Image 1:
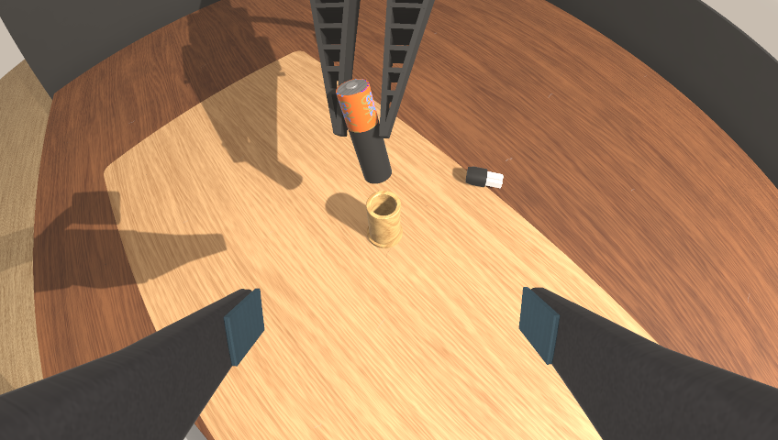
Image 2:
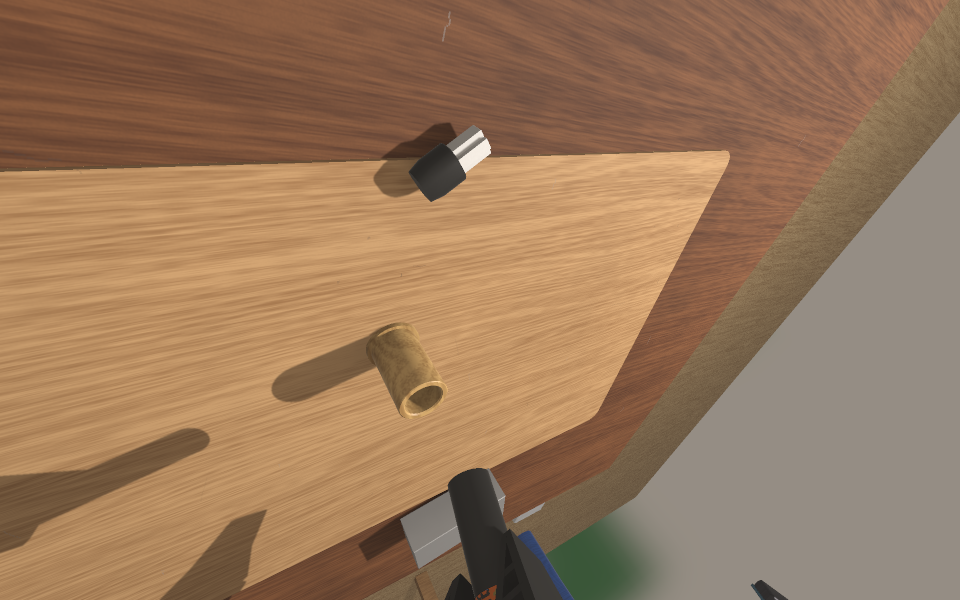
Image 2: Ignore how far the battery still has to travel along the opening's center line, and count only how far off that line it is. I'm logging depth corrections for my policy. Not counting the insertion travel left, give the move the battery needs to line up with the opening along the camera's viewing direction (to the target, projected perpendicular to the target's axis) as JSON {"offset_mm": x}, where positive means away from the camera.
{"offset_mm": -5.3}
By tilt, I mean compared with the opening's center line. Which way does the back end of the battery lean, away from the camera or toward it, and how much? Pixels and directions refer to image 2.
Toward the camera, 2.3 degrees.
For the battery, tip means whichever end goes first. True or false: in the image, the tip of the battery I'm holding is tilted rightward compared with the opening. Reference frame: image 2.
True
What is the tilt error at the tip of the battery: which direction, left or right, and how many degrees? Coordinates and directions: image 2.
Right, 12.6°
